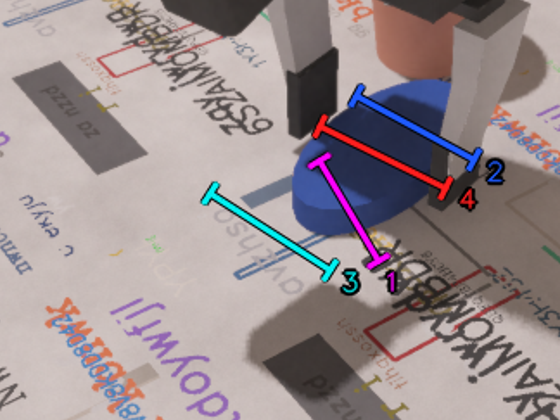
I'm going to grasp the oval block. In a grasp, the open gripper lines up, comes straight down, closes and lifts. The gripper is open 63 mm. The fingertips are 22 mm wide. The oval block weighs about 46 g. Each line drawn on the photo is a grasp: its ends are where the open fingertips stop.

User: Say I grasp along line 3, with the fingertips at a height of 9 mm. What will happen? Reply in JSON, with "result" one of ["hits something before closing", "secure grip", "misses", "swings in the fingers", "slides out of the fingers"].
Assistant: {"result": "misses"}
